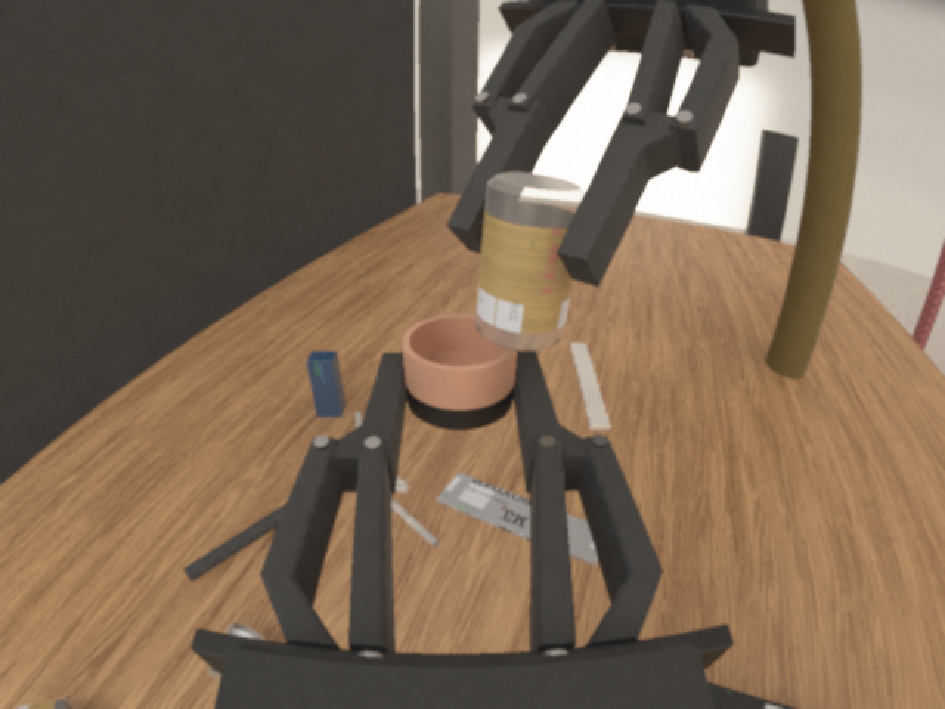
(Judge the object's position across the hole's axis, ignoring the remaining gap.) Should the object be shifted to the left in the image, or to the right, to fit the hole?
It should be shifted to the left.
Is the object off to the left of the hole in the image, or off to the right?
It's off to the right.
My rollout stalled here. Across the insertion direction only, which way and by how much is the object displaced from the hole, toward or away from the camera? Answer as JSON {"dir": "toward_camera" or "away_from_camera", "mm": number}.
{"dir": "toward_camera", "mm": 9.4}
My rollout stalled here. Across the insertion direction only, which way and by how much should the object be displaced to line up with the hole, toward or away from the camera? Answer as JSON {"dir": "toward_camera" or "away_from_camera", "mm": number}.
{"dir": "away_from_camera", "mm": 9.4}
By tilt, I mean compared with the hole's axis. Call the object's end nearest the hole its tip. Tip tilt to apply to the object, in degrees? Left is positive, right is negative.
-4°
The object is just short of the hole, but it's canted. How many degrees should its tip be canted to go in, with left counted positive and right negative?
-4°
